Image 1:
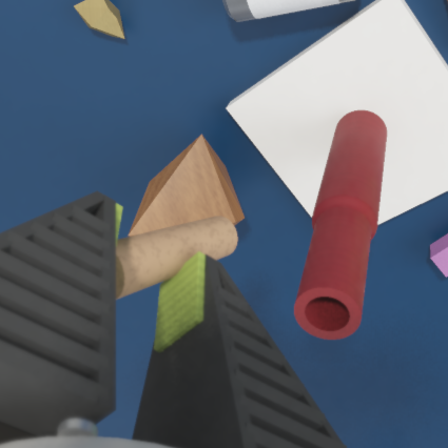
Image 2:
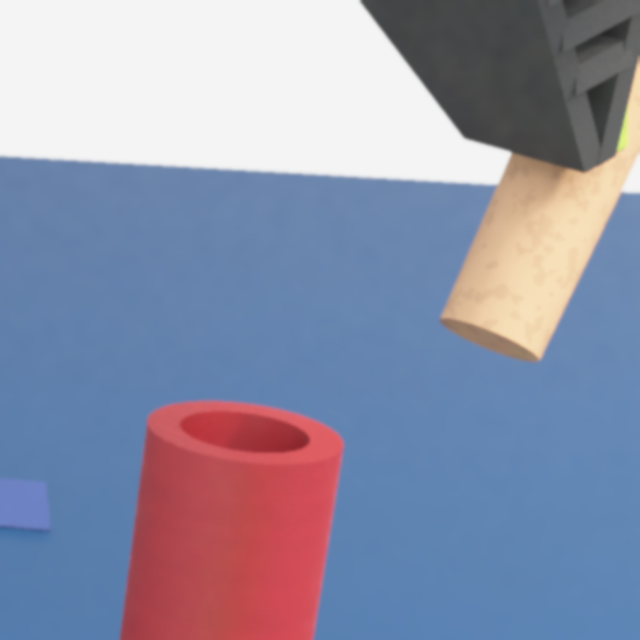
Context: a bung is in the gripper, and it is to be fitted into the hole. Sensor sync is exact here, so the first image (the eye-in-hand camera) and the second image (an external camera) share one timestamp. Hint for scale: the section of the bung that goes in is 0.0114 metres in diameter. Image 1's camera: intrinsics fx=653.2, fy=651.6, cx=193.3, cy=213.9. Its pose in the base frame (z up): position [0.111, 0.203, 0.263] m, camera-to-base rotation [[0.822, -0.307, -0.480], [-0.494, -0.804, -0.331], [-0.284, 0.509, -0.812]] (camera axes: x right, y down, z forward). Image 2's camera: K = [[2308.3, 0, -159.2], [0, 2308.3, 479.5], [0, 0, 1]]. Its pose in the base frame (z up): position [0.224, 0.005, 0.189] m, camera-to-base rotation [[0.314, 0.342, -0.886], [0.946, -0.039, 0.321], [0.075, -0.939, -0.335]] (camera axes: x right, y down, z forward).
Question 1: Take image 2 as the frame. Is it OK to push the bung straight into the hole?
Not yet. Tilt the bung's back end 15.0 degrees to the left and 24.0 degrees nearer to the camera, pivoting on its tip. Move the bung 21.0 mm to the left and 29.5 mm nearer to the camera. Then guide it straight in.
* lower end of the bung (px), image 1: (220, 236)
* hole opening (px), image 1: (327, 314)
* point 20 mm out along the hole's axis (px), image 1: (317, 366)
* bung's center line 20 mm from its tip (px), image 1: (169, 252)
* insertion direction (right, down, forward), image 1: [0.28, -0.51, 0.81]
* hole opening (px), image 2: (244, 431)
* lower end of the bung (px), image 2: (489, 340)
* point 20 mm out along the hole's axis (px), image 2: (275, 216)
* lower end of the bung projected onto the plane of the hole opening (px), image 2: (482, 378)
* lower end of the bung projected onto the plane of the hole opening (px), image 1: (224, 227)
